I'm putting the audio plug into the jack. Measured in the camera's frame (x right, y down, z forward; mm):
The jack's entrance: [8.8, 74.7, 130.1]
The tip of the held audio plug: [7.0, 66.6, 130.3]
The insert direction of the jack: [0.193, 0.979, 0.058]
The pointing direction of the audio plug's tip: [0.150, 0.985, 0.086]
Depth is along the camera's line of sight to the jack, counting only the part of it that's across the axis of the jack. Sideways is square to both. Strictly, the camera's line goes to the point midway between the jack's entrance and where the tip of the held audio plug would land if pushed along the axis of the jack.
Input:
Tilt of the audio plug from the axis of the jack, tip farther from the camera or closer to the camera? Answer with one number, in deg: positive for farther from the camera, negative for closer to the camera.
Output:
2
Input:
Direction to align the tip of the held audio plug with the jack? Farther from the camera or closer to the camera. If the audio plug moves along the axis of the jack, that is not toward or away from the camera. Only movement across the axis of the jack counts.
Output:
Closer
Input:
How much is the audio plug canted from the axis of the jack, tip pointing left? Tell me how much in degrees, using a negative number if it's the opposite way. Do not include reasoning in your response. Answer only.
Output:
2
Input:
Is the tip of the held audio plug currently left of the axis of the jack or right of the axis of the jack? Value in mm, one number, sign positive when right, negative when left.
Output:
-0.2
